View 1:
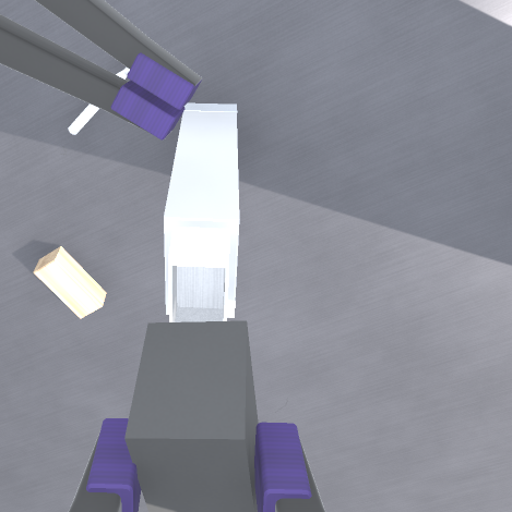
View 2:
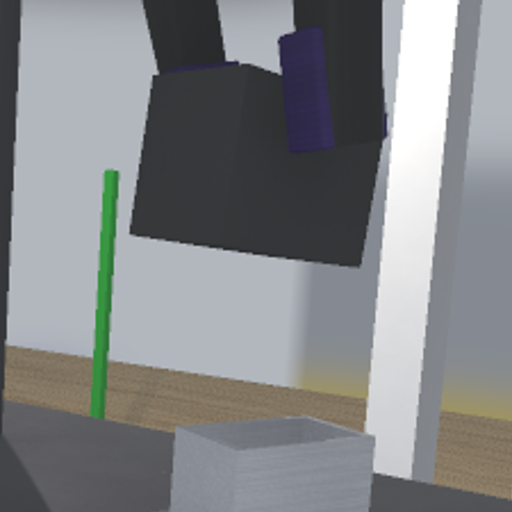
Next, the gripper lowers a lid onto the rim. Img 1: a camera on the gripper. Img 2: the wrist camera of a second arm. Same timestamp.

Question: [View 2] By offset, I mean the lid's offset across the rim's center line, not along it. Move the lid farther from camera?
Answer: Yes

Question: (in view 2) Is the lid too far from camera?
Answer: No

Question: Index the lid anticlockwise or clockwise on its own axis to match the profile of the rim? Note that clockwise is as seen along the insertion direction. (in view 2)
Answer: Clockwise

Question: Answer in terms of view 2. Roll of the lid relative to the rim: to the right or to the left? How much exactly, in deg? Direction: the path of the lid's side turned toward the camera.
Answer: 7 degrees right

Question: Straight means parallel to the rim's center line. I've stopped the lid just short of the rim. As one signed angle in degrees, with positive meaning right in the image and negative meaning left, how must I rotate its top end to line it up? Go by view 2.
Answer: -5°

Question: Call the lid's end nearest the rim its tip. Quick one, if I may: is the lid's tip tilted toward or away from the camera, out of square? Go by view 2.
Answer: Toward

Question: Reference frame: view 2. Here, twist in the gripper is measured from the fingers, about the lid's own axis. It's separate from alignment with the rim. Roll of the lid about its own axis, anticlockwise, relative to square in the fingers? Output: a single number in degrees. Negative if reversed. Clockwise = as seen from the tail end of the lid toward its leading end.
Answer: 8
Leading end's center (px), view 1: (206, 376)
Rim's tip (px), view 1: (198, 306)
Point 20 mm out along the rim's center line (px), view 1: (194, 356)
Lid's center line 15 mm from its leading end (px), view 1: (202, 432)
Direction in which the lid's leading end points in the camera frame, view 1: [0.10, -0.56, 0.83]
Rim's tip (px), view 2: (275, 431)
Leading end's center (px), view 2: (246, 251)
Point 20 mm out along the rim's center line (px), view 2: (284, 326)
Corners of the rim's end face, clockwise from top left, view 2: (175, 426), (306, 415), (375, 436), (237, 450)
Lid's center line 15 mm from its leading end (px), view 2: (259, 171)
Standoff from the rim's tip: 33.6 mm
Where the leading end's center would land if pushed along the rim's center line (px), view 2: (232, 429)
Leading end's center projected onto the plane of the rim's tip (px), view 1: (210, 287)

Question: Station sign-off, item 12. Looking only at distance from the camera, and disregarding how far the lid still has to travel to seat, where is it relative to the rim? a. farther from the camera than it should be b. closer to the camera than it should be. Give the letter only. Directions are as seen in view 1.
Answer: b

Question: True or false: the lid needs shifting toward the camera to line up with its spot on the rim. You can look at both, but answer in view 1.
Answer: False

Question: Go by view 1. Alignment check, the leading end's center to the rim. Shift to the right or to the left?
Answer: Left
